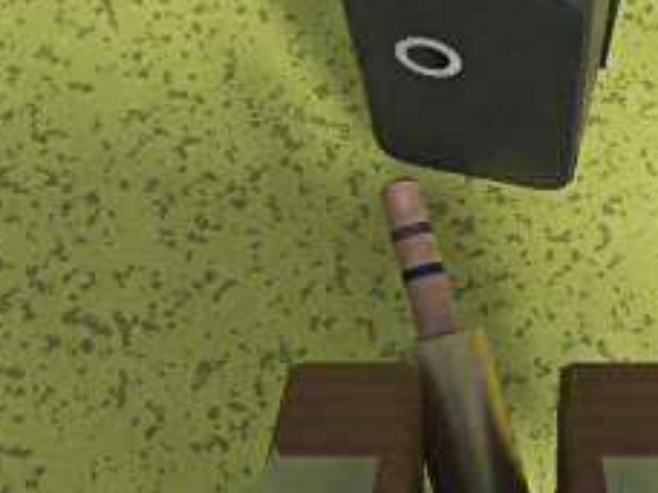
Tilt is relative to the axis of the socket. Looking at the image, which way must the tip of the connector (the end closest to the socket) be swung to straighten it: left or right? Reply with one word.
right
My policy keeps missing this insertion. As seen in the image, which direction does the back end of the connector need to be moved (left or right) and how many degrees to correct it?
Left, 30 degrees
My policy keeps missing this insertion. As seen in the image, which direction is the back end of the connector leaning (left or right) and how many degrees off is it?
Right, 30 degrees
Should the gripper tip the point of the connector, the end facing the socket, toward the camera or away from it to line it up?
Away from it
